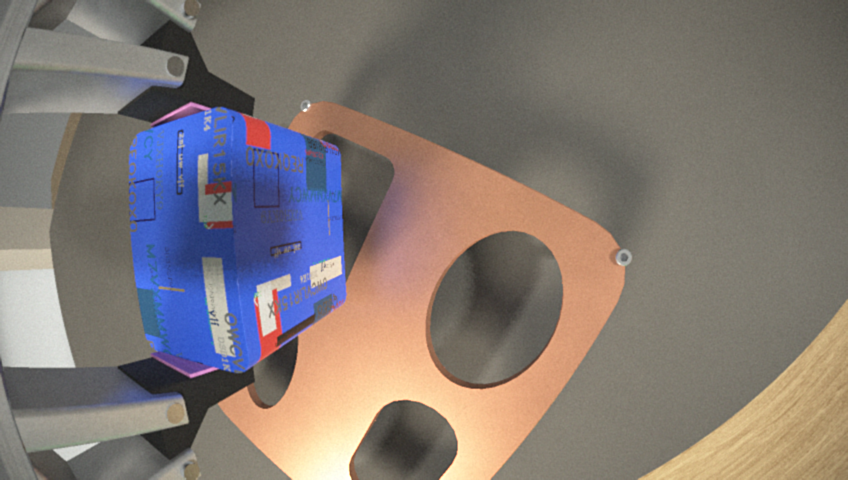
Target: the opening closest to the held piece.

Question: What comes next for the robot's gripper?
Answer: Swing the held piece's back end 5° toward the top of the picture and 11° further from the camera, pivoting on its leading end. Roll it 28° clockwise, as seen from its back end. Shift the held piece 6 mm toward the top of the picture. Then guide it straight in.
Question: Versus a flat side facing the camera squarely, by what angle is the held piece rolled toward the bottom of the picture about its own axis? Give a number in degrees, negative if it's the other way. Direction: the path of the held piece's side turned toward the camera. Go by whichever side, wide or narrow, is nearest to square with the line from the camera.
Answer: 5
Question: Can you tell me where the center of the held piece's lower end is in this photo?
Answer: x=293, y=227
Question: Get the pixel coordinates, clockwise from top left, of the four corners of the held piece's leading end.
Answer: x=249, y=154, x=340, y=142, x=347, y=308, x=257, y=301
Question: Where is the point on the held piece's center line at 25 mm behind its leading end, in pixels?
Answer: x=250, y=233
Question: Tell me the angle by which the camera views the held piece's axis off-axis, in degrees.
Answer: 32
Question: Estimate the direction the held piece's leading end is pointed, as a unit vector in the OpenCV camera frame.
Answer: [0.18, -0.10, 0.98]
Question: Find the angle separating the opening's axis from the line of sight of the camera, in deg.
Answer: 37
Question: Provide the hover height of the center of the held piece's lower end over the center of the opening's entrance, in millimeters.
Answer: 17
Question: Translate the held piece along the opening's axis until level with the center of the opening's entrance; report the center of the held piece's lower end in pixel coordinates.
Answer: x=321, y=228
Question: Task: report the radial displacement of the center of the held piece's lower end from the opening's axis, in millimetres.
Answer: 6
